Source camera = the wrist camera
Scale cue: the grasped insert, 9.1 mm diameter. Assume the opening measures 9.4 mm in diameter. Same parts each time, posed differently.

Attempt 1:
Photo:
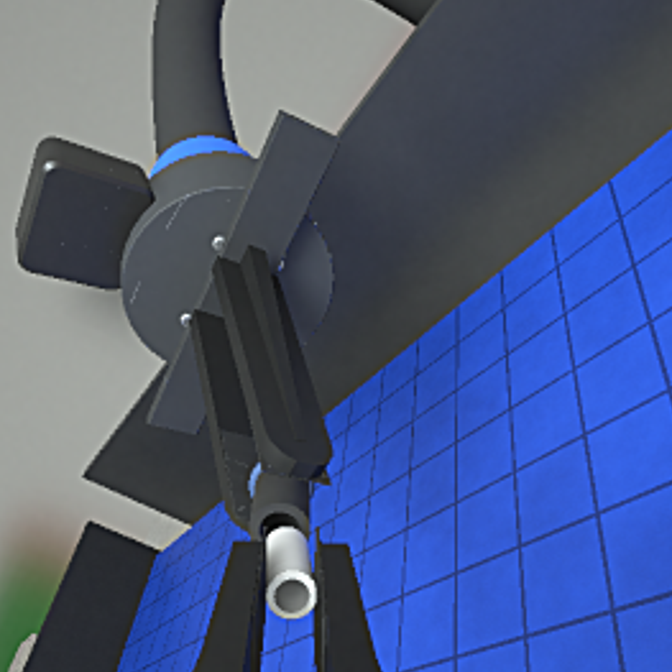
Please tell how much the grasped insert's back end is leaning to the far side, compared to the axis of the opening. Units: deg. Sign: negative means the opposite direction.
-9.8
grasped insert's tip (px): (286, 548)
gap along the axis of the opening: 11.3 mm

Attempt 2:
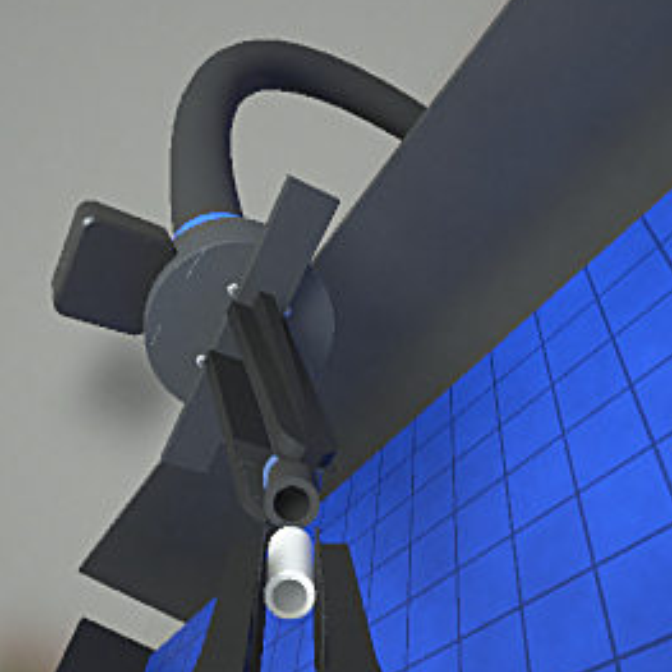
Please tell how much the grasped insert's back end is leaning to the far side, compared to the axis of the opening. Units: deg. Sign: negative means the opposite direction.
0.0
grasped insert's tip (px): (290, 548)
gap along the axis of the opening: 27.7 mm

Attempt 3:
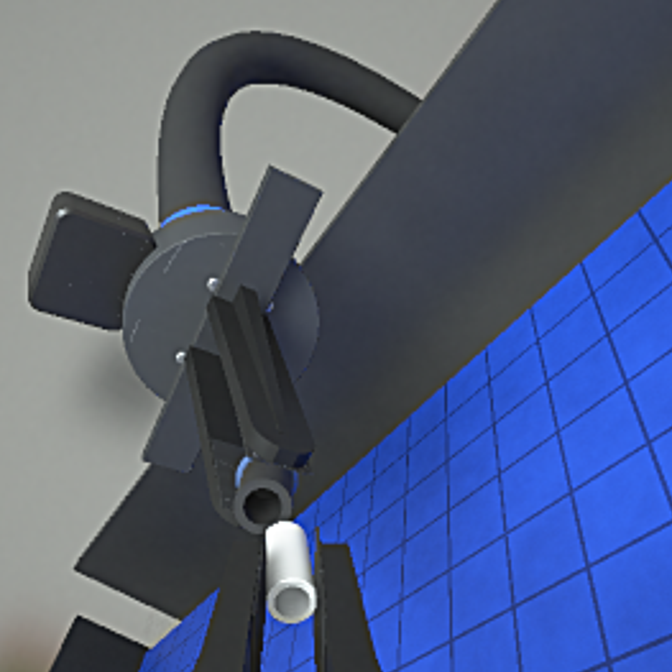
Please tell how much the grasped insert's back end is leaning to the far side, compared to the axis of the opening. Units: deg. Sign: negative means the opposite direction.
6.2
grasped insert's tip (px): (285, 542)
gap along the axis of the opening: 21.0 mm
